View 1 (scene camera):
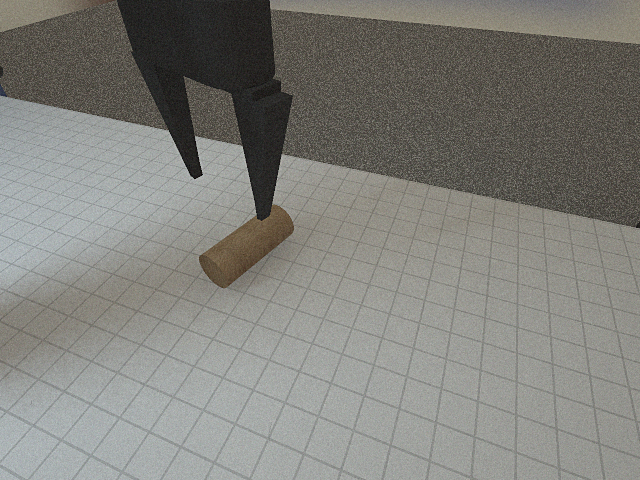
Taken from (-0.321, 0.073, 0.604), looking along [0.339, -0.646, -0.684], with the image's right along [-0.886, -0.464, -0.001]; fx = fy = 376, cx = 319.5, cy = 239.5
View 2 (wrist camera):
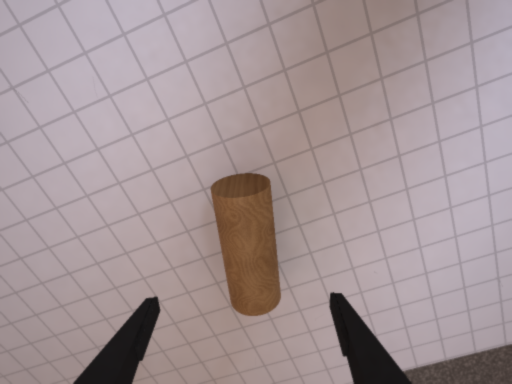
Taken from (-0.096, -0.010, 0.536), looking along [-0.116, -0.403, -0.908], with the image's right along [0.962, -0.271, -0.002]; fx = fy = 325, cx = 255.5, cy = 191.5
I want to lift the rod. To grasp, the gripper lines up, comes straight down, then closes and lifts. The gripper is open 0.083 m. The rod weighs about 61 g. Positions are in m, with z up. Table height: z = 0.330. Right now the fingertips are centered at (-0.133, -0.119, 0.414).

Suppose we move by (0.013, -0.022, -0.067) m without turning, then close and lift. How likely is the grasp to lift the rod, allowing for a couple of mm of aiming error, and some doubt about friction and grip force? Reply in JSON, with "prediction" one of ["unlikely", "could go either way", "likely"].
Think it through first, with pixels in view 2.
Open fingertips: (214, 252) and (333, 249)
Their height above the table: 0.017 m
Way in: clear.
The fingers overlap it by 0.021 m from their tips.
Width at the pads: 0.038 m
Once gripped, the pads press on it about 5° from head-on.
Weight: about 61 g
Center of mass: (248, 245), 0.006 m horizontally from the middle of where it's gripped
The pads can hold that.
Answer: {"prediction": "likely"}

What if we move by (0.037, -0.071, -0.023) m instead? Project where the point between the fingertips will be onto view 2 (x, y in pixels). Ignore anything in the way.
(335, 346)

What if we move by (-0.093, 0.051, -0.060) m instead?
(81, 202)

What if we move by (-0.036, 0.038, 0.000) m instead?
(142, 255)

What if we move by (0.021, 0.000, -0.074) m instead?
(276, 216)
